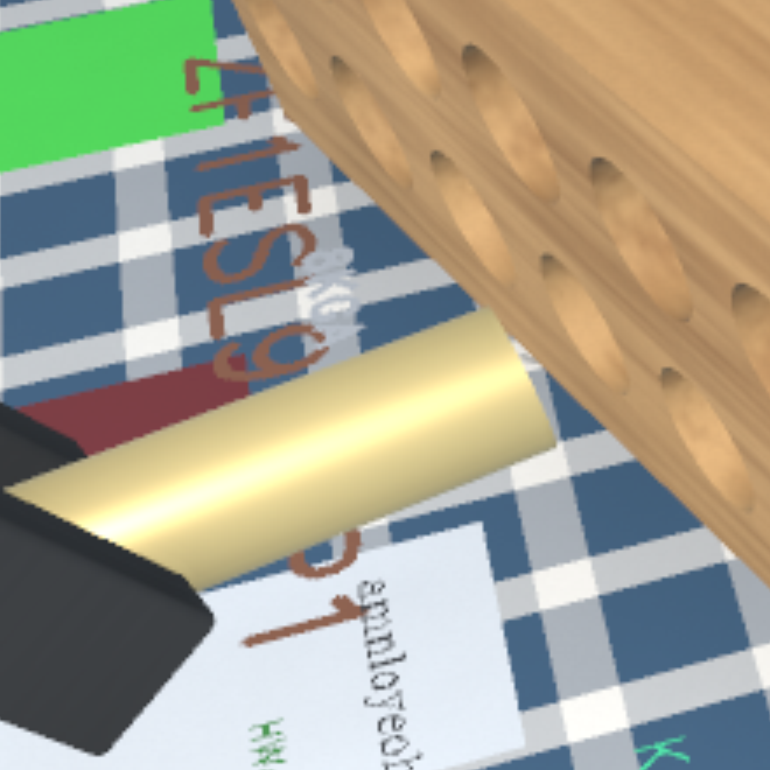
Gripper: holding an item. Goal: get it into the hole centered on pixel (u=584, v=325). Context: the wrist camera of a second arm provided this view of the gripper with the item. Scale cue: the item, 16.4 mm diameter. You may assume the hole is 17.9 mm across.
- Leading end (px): [522, 377]
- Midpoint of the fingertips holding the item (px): [87, 593]
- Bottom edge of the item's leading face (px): [556, 447]
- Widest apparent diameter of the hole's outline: 163 px
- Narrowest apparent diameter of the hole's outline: 37 px
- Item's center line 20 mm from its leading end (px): [341, 448]
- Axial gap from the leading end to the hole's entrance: 12.1 mm
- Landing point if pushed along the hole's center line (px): [620, 328]
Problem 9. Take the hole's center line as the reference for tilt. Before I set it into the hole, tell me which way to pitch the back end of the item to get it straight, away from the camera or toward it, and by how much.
Toward the camera by 8°
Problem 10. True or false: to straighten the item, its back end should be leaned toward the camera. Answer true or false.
true
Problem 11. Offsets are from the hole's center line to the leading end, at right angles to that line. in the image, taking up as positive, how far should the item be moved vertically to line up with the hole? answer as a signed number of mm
+2.0 mm
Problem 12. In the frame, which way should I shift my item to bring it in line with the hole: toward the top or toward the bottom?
top
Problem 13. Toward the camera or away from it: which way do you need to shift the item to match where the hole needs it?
Away
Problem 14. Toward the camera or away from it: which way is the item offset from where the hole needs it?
Toward
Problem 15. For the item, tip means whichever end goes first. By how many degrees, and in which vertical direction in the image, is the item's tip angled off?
5° down
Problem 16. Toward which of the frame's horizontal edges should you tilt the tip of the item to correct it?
Toward the top edge
